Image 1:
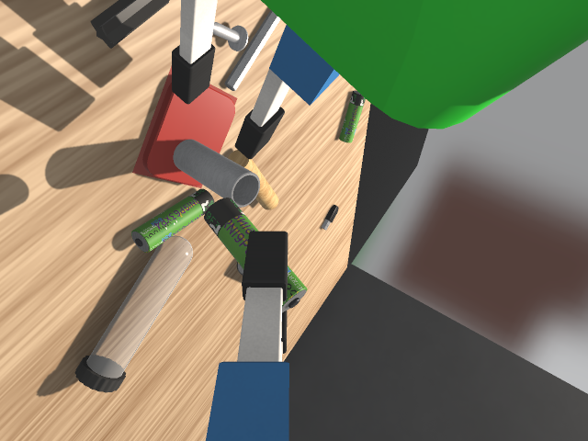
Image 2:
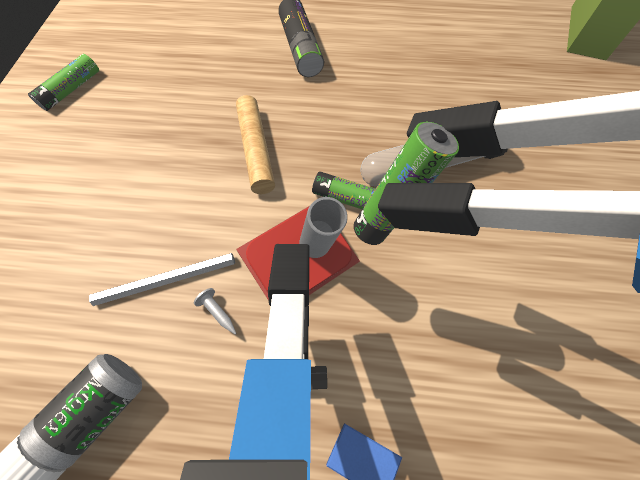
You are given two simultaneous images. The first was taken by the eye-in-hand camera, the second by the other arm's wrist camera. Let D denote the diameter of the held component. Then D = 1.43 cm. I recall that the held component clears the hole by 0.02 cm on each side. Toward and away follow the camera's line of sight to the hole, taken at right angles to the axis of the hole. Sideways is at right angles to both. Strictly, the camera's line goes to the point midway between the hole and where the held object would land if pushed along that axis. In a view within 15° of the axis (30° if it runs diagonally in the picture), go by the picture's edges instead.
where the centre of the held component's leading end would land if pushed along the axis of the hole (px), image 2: [366, 233]
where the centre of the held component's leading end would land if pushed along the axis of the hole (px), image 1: [212, 205]
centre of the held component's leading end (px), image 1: [218, 209]
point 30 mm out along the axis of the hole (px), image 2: [340, 187]
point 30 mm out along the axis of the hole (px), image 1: [292, 218]
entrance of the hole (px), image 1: [246, 190]
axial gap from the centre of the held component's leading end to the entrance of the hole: 4.0 mm

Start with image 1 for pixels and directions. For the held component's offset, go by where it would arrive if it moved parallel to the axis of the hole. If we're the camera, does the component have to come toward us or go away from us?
away from us

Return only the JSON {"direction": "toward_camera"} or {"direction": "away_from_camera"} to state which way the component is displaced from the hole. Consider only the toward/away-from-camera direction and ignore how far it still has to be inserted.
{"direction": "toward_camera"}
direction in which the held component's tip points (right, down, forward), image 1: [-0.63, -0.70, 0.34]
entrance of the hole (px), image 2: [327, 215]
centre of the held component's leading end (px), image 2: [369, 230]

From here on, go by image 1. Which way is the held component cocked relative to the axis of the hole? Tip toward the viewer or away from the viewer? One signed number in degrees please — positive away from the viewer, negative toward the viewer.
-14

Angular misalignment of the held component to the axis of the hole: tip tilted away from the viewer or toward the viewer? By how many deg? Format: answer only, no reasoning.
14° toward

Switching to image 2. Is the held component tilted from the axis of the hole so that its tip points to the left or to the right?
left

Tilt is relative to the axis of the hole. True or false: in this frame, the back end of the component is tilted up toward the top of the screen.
True

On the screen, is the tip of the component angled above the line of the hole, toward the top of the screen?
No
